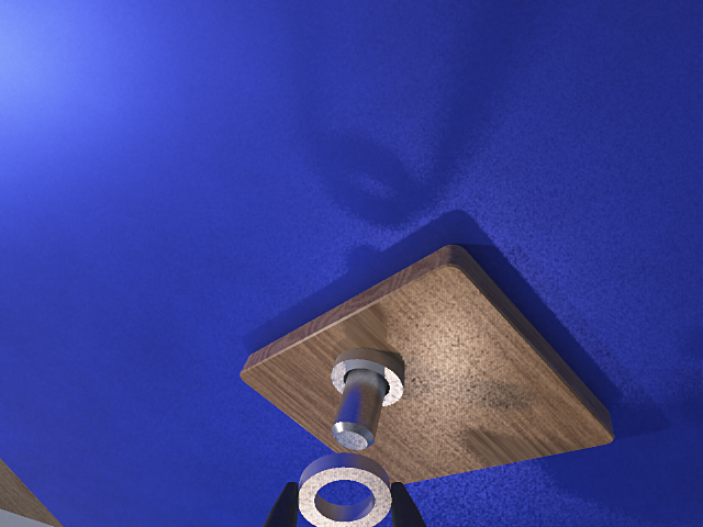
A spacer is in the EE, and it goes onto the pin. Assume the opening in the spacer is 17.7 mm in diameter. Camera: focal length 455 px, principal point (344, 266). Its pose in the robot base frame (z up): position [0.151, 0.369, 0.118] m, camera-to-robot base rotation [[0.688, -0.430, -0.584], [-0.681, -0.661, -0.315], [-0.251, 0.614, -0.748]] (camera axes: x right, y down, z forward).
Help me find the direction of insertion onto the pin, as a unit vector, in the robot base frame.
[0.00, 0.00, -1.00]

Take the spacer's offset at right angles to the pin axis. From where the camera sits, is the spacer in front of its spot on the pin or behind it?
in front

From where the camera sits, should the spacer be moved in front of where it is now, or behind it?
behind

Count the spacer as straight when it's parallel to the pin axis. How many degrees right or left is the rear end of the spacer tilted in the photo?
12° right.

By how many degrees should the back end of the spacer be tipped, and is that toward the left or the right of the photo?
12°, toward the left.

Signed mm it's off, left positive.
-2 mm

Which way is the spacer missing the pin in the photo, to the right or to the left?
It's missing it to the right.

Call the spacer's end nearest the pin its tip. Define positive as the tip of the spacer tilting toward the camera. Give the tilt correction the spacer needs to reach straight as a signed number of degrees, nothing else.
17

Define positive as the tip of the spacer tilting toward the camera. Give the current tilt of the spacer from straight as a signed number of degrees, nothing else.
-17

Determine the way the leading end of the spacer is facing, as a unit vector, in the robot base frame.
[-0.35, -0.01, -0.94]
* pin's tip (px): (351, 440)
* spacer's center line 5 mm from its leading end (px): (344, 499)
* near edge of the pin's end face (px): (353, 432)
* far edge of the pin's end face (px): (349, 448)
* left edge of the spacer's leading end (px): (299, 479)
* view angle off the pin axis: 61°
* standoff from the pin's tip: 16 mm
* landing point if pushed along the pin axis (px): (357, 437)
